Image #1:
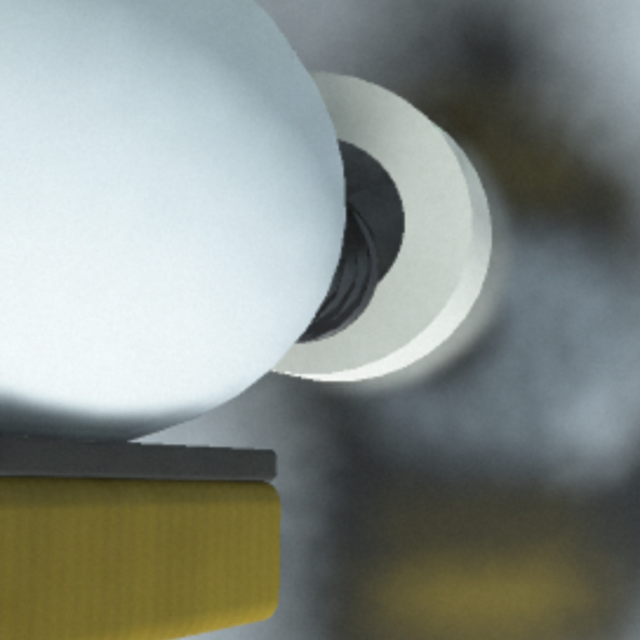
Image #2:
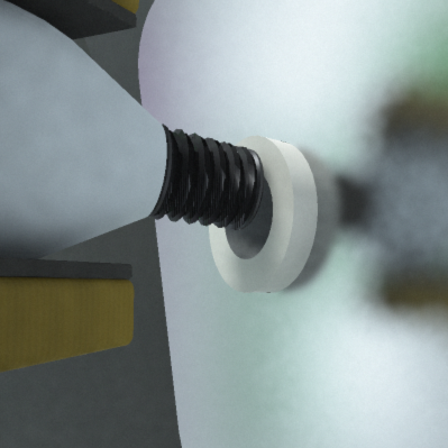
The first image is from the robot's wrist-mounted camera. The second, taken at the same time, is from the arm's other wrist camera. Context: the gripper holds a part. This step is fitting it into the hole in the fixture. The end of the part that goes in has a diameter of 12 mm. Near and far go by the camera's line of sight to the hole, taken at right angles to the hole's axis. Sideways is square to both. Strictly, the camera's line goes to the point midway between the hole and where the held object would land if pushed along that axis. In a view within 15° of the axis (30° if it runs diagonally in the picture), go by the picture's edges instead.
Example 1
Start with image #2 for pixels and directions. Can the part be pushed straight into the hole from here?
No. Swing the part's tail end 3° down in the image and 5° closer to the camera, pivoting on its leading end. Shift the part 3.4 mm down in the image. Then guide it straight in.
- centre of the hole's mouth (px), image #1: [312, 222]
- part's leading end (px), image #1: [295, 264]
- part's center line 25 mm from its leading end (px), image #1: [48, 181]
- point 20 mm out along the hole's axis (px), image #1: [108, 124]
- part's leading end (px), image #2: [245, 190]
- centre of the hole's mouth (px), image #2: [247, 214]
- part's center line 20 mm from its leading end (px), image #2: [67, 153]
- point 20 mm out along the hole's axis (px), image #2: [75, 193]
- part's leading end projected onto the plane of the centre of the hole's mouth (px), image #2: [250, 190]
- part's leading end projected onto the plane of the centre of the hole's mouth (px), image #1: [301, 266]
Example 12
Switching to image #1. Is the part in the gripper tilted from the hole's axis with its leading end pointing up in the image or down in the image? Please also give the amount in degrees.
up, 1°
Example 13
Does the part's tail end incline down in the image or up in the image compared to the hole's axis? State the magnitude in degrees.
down, 1°
